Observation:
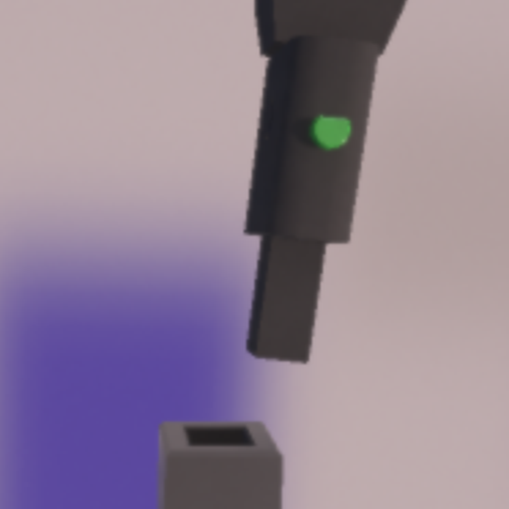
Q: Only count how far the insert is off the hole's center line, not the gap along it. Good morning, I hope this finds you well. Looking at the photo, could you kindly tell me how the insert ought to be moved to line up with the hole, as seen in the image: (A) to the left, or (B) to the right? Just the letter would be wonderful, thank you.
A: A
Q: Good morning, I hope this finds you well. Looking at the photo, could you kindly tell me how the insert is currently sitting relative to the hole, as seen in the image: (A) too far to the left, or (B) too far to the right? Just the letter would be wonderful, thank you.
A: B
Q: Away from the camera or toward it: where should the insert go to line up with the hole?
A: Toward it
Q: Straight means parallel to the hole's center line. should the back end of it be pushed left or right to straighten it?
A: left
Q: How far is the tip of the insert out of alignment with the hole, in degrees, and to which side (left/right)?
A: 5.8 degrees, left
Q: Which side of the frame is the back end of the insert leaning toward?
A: Right
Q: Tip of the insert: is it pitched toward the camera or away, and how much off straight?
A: Toward, 4.7°
